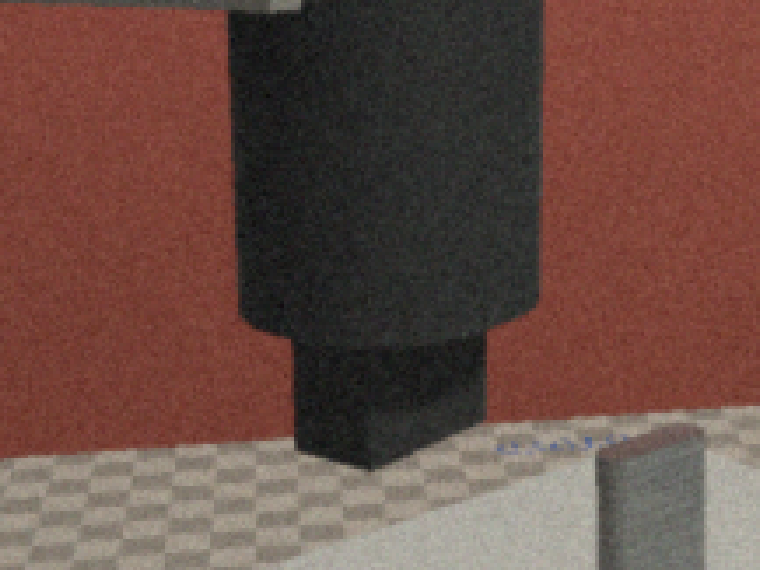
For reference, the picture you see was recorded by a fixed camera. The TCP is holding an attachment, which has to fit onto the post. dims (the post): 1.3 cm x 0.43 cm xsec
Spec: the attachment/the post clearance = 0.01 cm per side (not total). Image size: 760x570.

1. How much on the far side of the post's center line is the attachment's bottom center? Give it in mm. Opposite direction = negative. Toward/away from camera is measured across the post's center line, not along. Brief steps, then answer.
Bottom at (392, 436), post at (651, 441)
Gap along the axis ≈ 2.9 mm
Pushed straight on, it lands at (394, 464)
Its miss has a component of 14.6 px closer to the camera
Scale that way ≈ 3.62 px/mm
Offset = 14.6 / 3.62 = 4.0 mm
So: -4.0
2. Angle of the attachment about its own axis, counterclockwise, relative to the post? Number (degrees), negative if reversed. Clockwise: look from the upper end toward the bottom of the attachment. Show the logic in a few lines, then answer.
Across its bottom, its midline runs from (353, 426) to (432, 447)
Matched to the post, that would run from (363, 423) to (422, 450)
So it's rolled about 15° counterclockwise
So: 15
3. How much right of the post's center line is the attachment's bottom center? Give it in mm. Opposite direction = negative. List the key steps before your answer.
Bottom at (392, 436), post at (651, 441)
Gap along the axis ≈ 2.9 mm
Pushed straight on, it lands at (394, 464)
Its miss has a component of 258.2 px left
Scale that way ≈ 10.17 px/mm
Offset = 258.2 / 10.17 = 25.4 mm
So: -25.4
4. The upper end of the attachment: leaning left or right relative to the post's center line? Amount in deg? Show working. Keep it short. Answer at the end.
Bottom at (392, 436)
30 mm back along its center line: (388, 128)
If it were straight, that would be at (373, 129)
The difference has a component of 14.6 px right
At about 10.95 px/mm, that's 14.6 / 10.95 = 1.3 mm
Its upper end leans asin(1.3 / 30) = 2° that way, so its bottom points left
So: 2° right
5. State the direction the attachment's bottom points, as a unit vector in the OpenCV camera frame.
[-0.01, 0.93, 0.36]
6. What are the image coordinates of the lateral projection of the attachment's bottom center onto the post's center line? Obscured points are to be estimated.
(651, 413)
